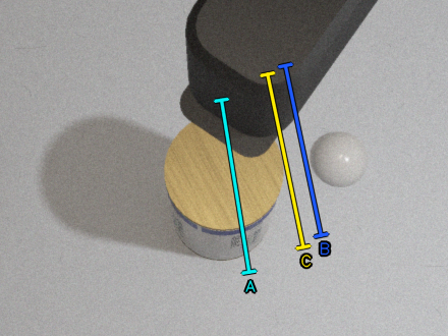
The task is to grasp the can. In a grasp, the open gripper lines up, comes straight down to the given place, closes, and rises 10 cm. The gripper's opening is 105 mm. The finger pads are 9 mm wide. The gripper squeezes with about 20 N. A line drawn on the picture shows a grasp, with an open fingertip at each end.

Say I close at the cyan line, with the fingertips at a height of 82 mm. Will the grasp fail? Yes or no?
No
